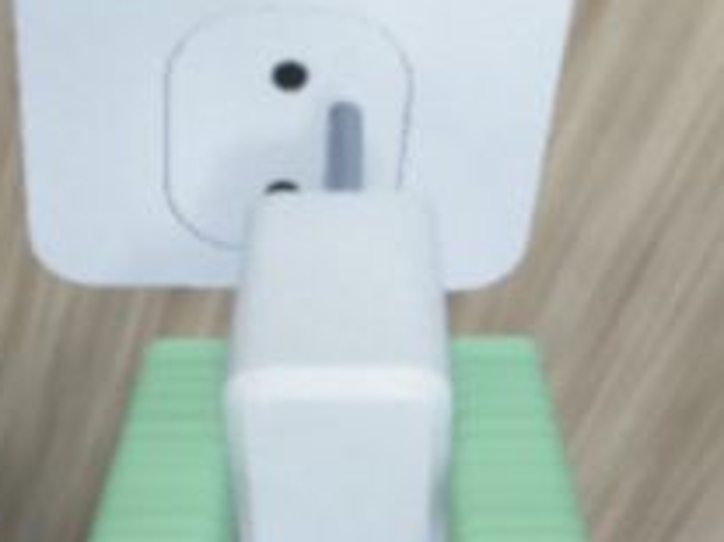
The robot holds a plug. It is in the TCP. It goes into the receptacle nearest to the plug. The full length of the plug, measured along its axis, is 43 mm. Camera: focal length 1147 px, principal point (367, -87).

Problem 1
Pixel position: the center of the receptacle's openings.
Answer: (286, 137)
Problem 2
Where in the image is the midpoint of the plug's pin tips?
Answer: (346, 169)
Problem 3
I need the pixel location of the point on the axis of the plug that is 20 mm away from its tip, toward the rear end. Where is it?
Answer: (343, 298)
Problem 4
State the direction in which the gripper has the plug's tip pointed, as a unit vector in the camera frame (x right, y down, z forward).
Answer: [0.00, -0.52, 0.86]
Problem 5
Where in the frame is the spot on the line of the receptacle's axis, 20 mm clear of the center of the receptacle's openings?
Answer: (286, 246)
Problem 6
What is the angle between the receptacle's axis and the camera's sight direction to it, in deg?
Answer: 38
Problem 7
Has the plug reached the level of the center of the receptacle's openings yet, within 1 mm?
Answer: no
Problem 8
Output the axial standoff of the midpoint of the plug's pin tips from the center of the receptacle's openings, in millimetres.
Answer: 6
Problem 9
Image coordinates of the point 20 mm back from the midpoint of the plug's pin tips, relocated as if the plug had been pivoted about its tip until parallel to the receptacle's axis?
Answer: (355, 288)
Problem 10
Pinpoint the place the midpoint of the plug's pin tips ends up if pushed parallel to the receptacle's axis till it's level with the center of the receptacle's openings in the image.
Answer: (344, 139)
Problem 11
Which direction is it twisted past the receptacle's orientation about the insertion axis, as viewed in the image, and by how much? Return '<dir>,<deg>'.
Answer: counterclockwise,5
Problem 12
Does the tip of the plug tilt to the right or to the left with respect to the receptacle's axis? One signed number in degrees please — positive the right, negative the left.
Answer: 4
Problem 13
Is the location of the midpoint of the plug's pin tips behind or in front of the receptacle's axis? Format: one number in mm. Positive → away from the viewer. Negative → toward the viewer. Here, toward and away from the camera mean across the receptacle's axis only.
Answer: 1
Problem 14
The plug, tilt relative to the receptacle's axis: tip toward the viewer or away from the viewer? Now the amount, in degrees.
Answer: 4 degrees toward
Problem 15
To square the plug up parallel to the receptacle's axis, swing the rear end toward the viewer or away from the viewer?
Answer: toward
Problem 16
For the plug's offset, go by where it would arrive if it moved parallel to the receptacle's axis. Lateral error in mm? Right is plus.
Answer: 7 mm
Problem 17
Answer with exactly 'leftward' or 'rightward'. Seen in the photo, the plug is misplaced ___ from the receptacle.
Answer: rightward
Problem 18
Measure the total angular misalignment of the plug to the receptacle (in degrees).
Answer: 6
